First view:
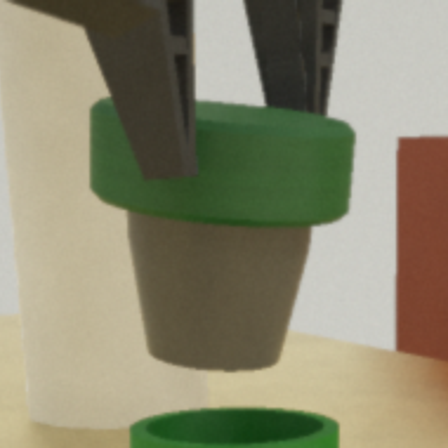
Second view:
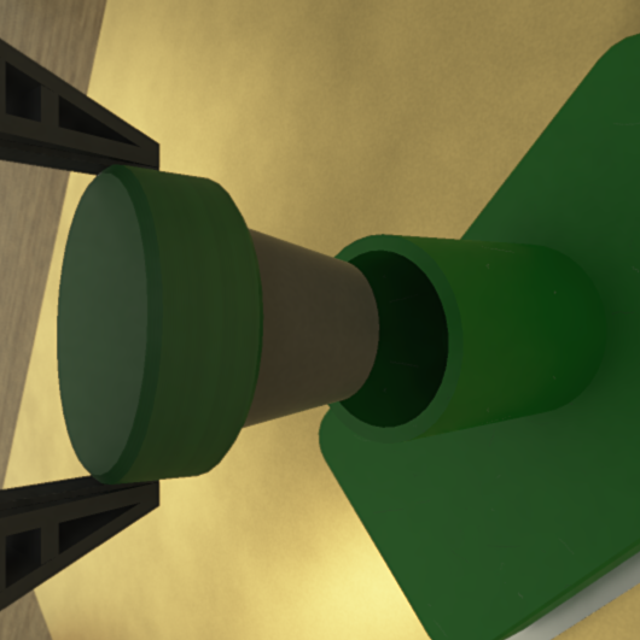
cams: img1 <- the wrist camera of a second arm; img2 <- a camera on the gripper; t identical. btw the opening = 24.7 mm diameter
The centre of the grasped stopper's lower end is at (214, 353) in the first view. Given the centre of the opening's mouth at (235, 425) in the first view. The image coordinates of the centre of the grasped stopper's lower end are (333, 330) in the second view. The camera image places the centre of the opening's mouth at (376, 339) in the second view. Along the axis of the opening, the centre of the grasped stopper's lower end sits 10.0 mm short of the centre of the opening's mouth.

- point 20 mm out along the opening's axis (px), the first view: (230, 277)
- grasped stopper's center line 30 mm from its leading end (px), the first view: (225, 119)
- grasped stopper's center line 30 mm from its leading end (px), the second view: (102, 323)
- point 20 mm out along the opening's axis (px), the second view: (262, 346)
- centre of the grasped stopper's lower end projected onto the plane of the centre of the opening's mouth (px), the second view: (387, 327)
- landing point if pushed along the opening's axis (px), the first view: (216, 426)

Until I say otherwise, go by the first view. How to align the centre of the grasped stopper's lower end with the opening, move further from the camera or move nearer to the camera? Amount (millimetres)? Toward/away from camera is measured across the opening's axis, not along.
further, 0.5 mm

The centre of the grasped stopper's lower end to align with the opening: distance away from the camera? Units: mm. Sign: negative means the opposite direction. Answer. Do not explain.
0.5

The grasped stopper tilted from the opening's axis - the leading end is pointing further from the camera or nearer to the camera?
further

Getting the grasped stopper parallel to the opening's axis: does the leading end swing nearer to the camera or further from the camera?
nearer

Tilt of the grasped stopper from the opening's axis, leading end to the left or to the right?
left

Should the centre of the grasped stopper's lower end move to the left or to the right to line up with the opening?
right

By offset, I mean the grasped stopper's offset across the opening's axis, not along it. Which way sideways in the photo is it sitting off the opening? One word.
left

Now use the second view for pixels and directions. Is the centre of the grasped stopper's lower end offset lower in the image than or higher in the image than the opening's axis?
higher

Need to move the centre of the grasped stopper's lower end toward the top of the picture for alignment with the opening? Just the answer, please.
no
